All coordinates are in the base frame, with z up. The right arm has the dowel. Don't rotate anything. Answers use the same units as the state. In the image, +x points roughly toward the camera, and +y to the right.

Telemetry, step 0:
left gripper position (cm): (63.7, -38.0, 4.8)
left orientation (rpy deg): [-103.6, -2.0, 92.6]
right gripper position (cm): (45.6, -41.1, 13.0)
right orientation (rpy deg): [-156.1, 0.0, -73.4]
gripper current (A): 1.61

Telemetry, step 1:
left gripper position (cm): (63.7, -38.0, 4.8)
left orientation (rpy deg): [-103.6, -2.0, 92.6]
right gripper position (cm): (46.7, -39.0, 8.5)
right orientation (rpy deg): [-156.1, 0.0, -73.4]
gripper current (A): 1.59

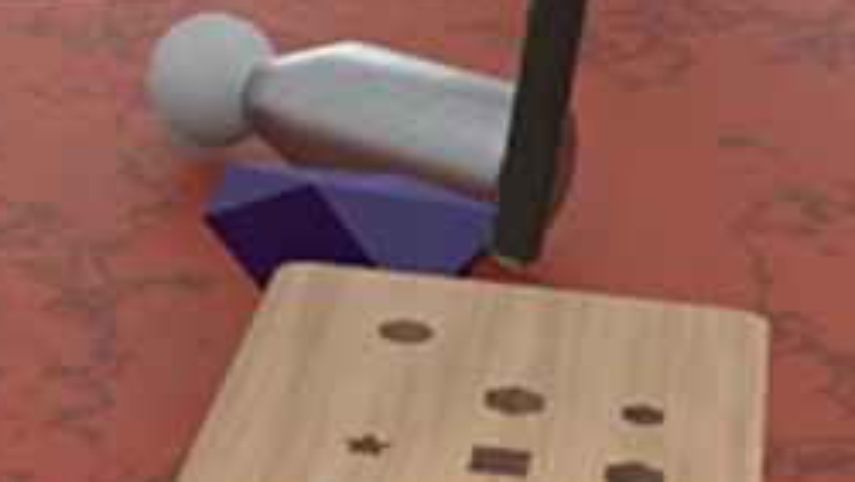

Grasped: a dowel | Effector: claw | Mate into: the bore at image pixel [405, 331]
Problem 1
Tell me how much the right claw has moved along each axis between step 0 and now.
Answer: (1.1, 2.1, -4.5)
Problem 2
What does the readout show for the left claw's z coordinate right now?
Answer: 4.8 cm
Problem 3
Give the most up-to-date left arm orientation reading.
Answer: [-103.6, -2.0, 92.6]
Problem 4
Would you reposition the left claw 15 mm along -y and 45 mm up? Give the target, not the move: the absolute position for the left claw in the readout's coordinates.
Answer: (63.7, -39.5, 9.3)
